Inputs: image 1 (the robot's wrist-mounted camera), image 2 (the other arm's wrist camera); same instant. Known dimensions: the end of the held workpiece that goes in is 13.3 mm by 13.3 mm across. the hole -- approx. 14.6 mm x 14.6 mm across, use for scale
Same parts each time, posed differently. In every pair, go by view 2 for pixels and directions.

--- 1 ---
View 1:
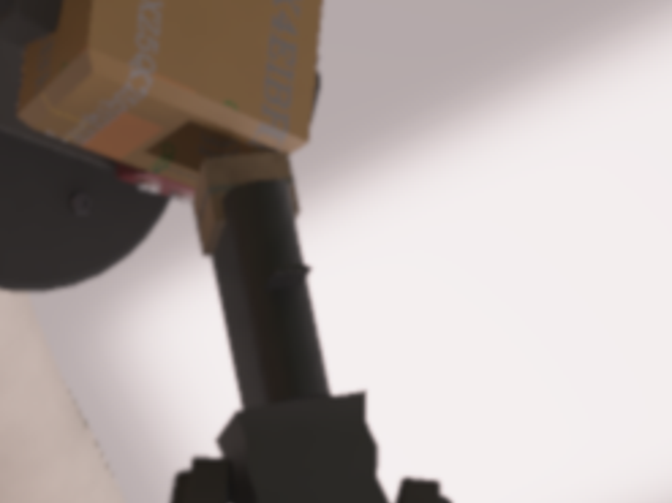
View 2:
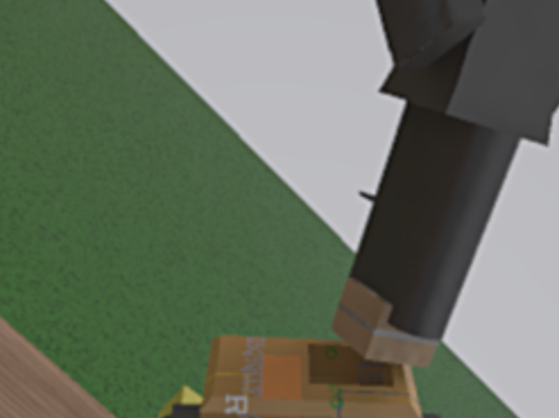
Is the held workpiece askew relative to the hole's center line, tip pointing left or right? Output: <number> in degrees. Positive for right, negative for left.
-12
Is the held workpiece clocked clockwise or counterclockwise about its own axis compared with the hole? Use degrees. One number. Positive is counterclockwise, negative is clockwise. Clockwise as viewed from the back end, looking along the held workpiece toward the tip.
+23
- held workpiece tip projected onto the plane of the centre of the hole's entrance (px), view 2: (376, 361)

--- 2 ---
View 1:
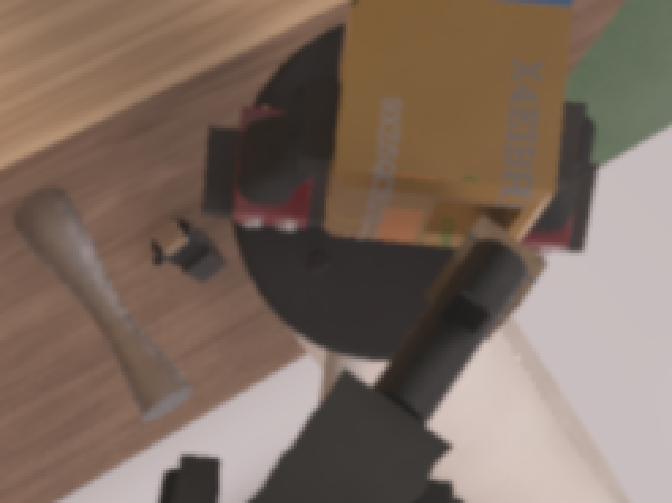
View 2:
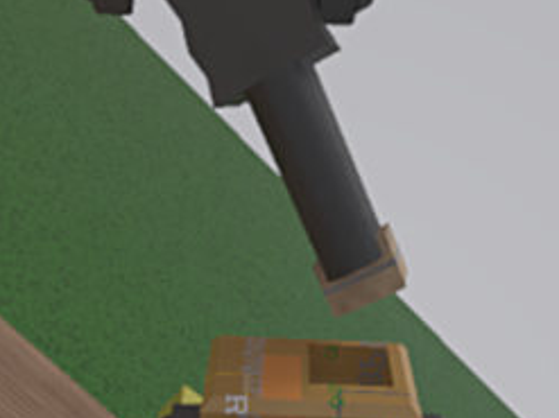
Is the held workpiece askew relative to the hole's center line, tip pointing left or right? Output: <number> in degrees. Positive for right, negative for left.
+30
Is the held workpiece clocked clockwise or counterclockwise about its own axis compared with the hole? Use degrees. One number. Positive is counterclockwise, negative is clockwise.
-6
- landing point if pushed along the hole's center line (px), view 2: (367, 343)

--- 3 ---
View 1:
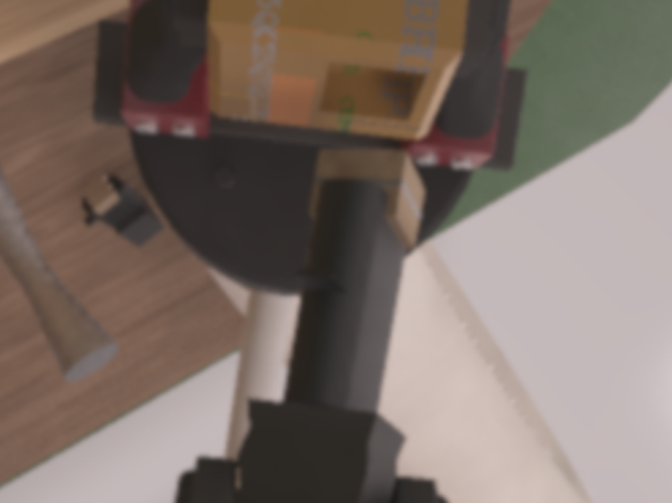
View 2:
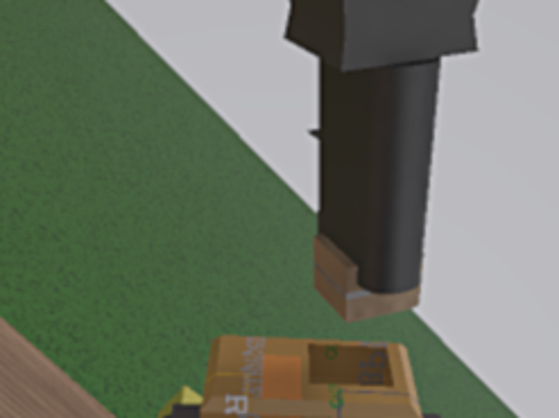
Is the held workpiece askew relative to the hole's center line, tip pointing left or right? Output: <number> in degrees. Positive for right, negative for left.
+4
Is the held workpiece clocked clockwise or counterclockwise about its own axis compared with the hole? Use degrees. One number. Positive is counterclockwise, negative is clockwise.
+22
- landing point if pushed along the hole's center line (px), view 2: (357, 361)

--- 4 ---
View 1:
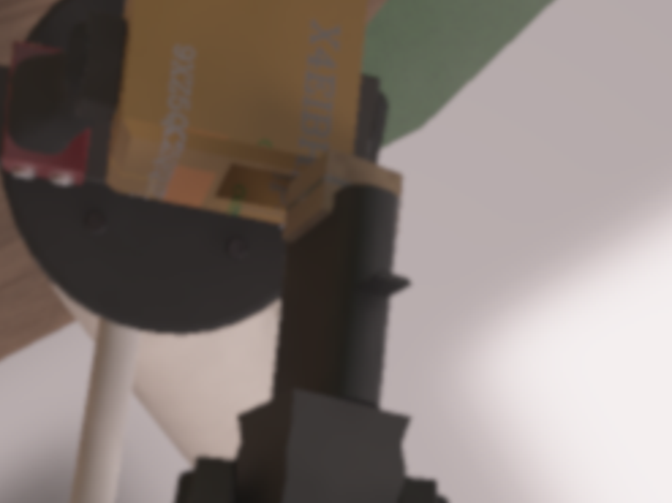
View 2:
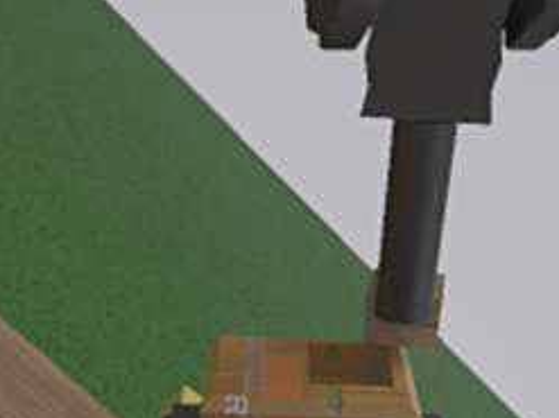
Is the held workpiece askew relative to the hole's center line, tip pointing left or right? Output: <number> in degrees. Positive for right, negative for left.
+1
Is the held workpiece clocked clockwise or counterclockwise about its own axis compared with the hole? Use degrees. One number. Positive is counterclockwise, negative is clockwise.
-11
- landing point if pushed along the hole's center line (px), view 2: (400, 336)

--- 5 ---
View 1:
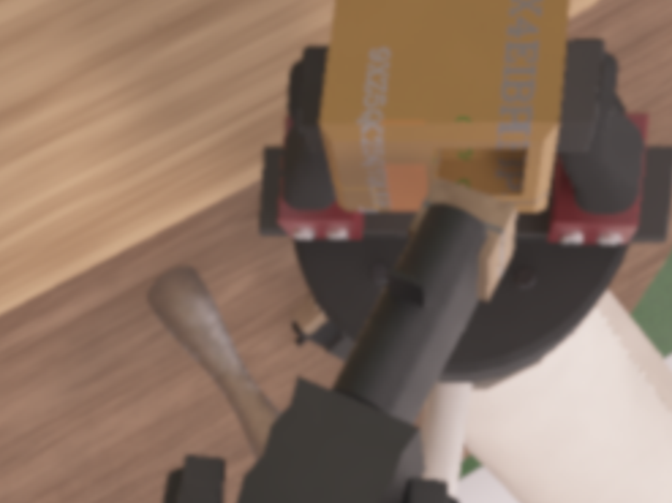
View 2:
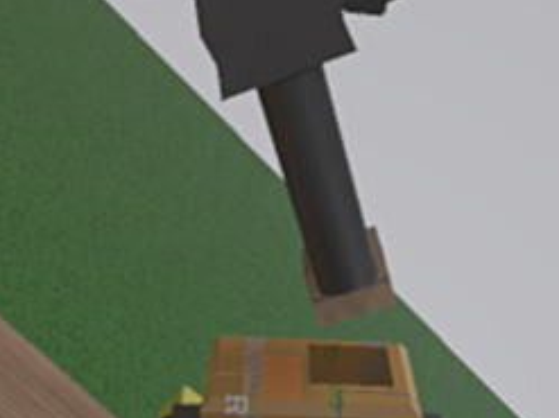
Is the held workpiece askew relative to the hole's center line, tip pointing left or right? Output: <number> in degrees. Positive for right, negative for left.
+21
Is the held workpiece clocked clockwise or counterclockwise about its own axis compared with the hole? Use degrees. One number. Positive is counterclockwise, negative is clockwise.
+1
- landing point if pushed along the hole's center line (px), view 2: (349, 352)

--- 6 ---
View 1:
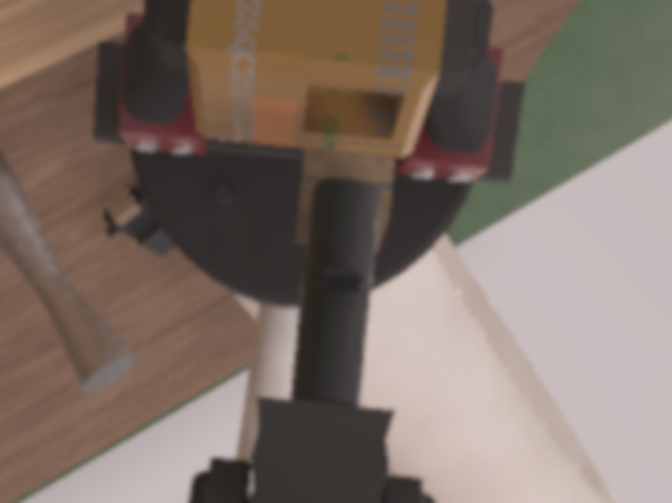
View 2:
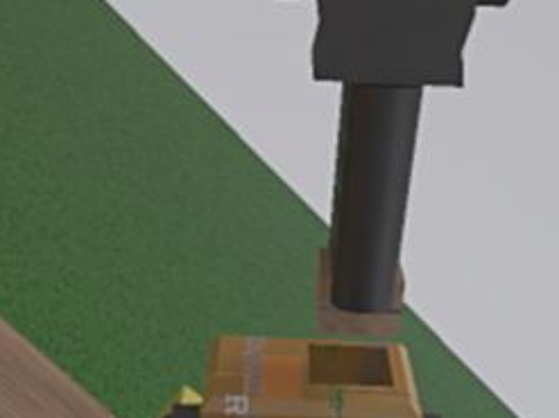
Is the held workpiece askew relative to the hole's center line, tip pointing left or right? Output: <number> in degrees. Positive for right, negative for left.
0
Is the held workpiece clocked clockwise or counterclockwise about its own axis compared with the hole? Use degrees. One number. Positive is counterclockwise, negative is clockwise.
0
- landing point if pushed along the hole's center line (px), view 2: (349, 364)
